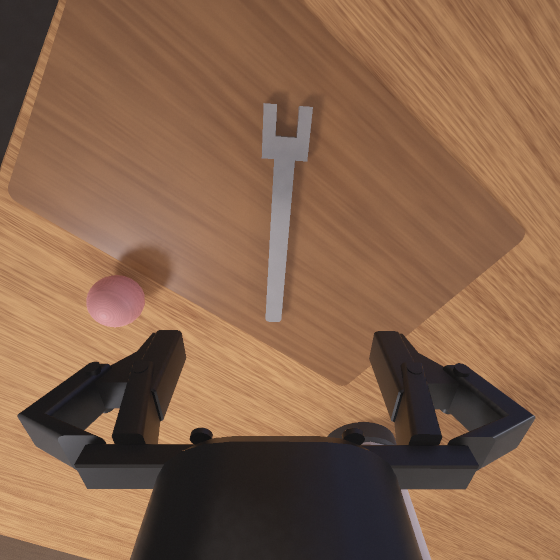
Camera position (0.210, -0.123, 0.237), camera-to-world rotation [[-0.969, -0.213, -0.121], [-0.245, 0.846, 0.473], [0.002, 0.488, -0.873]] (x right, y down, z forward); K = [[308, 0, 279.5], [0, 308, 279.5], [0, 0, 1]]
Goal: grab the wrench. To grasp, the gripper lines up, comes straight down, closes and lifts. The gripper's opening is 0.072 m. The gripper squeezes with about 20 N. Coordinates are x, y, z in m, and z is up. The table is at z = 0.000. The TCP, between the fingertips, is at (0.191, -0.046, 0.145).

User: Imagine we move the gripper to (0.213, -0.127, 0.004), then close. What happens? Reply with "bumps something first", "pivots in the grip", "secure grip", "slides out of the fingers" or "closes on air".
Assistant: secure grip
